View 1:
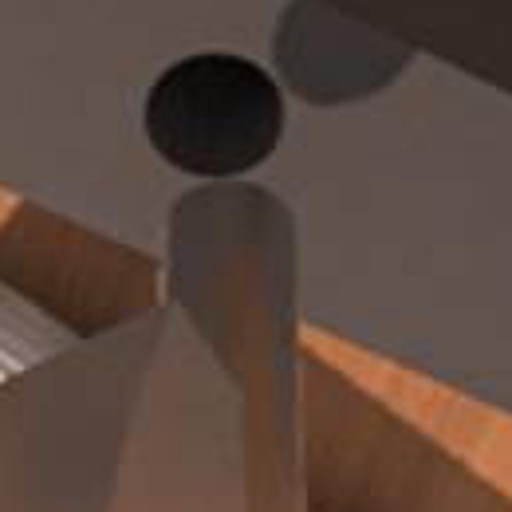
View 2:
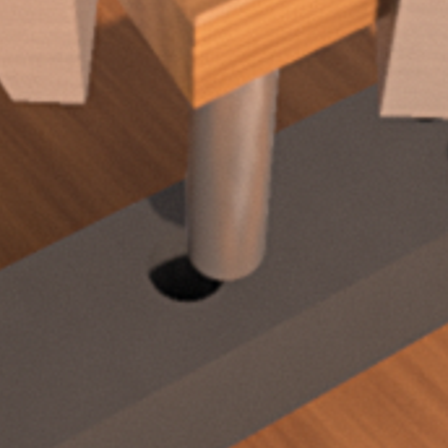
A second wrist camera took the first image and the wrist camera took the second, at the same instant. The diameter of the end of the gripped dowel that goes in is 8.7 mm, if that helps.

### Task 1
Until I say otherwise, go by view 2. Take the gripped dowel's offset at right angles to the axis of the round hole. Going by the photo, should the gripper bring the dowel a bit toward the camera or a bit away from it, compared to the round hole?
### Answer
A bit away from the camera, 1.4 mm.

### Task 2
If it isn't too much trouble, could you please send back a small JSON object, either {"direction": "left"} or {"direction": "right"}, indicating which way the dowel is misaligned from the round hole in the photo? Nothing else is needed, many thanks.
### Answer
{"direction": "right"}
